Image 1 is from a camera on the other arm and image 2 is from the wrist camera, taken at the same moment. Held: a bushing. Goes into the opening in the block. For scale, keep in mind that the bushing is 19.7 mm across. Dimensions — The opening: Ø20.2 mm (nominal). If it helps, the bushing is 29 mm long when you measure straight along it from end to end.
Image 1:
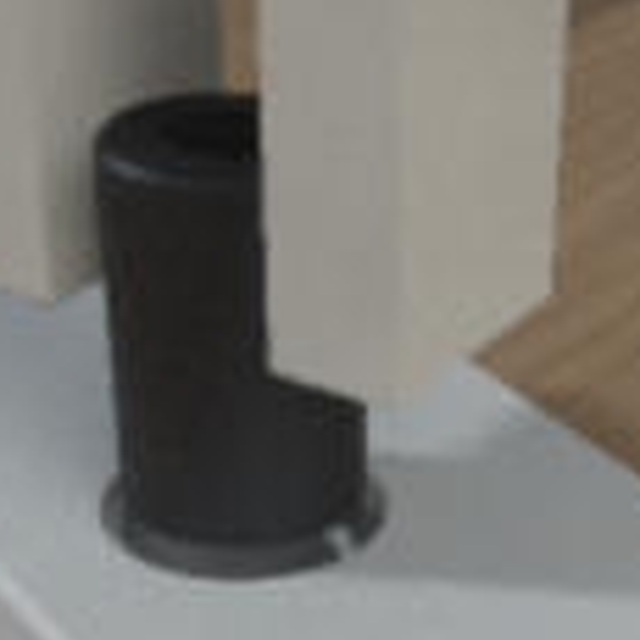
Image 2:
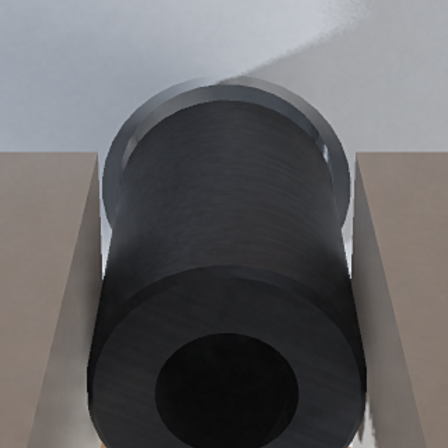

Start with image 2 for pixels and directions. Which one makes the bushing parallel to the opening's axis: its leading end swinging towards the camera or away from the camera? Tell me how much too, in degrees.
0°
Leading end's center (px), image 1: [244, 485]
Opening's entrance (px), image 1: [244, 504]
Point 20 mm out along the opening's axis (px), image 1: [235, 274]
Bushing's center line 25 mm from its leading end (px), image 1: [232, 188]
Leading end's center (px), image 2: [226, 198]
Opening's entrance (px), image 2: [226, 190]
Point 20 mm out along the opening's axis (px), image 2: [226, 308]
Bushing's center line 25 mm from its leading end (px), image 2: [226, 359]
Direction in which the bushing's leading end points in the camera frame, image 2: [0.00, -0.32, 0.95]
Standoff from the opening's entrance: 1.7 mm
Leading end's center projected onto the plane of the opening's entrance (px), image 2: [226, 190]
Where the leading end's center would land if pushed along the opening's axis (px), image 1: [245, 503]
